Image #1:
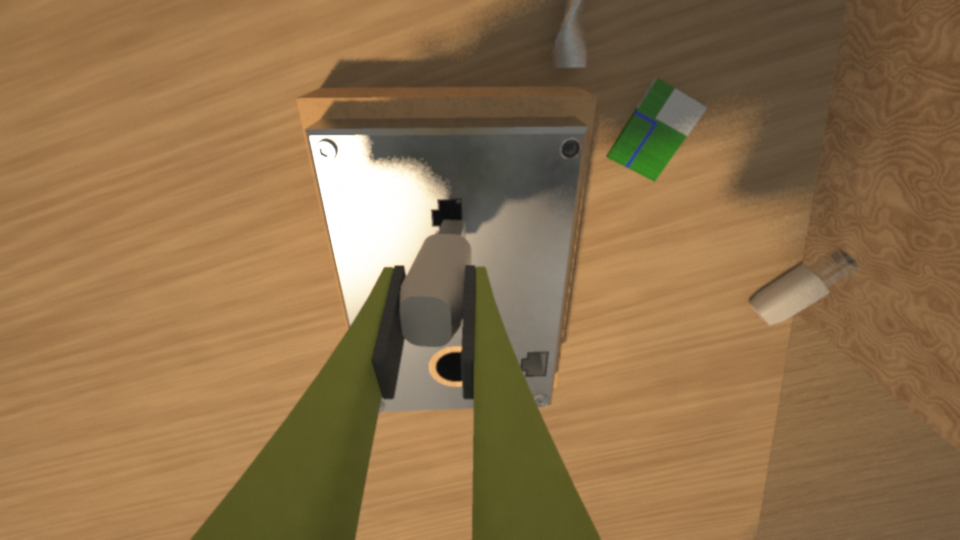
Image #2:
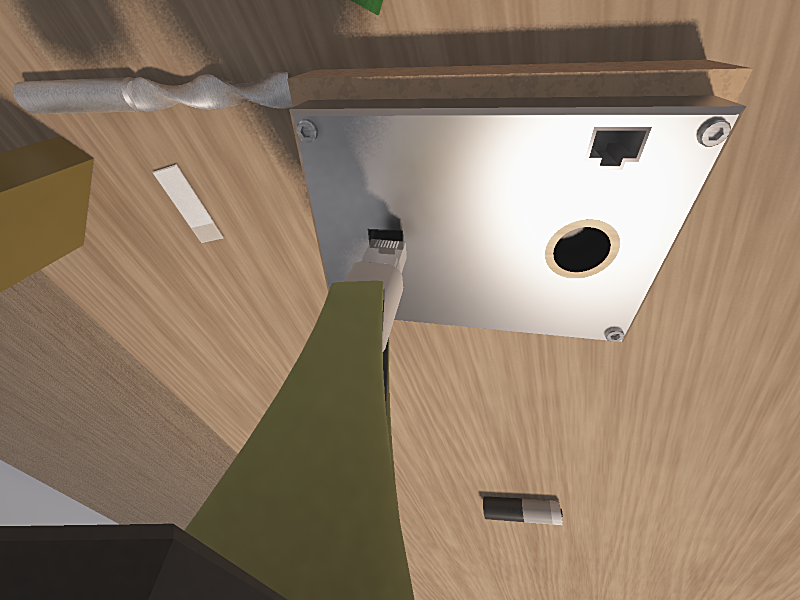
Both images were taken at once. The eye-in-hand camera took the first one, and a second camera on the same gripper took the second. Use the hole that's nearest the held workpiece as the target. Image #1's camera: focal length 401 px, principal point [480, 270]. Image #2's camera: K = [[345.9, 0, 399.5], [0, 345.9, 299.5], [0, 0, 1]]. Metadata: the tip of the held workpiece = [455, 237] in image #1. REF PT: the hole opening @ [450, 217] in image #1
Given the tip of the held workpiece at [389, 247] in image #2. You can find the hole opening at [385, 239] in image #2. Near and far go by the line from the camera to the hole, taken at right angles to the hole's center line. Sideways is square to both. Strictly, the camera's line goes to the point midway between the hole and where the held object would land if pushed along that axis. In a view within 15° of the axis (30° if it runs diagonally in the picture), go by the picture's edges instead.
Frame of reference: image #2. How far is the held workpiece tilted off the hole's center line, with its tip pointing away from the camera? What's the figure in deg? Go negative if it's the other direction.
-8.1

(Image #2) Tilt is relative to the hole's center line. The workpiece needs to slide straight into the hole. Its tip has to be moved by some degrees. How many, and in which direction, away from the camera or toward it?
8.1 degrees, away from the camera.

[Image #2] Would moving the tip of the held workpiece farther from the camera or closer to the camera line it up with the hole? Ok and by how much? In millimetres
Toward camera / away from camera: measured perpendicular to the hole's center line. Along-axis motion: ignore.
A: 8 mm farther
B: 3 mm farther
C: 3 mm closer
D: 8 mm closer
B

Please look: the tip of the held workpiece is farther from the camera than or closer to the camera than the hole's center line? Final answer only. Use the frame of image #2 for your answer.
Closer

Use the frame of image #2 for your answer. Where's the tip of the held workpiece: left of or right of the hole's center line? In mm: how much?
Right, 2 mm

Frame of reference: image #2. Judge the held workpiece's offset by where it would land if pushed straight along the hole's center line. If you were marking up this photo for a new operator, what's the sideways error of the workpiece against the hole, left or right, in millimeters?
Right, 2 mm
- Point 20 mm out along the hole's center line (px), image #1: [449, 247]
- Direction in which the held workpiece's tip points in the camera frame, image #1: [0.09, -0.48, 0.87]
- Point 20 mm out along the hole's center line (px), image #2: [372, 270]
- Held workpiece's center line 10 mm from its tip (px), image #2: [381, 267]
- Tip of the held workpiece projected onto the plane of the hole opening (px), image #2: [394, 236]
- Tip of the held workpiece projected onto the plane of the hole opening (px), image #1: [455, 226]

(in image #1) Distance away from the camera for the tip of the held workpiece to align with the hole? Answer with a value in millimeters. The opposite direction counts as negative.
-3

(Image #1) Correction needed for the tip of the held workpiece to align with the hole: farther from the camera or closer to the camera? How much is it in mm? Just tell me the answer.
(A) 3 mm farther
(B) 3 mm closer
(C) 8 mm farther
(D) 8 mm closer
B

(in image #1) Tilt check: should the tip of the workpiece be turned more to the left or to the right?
left
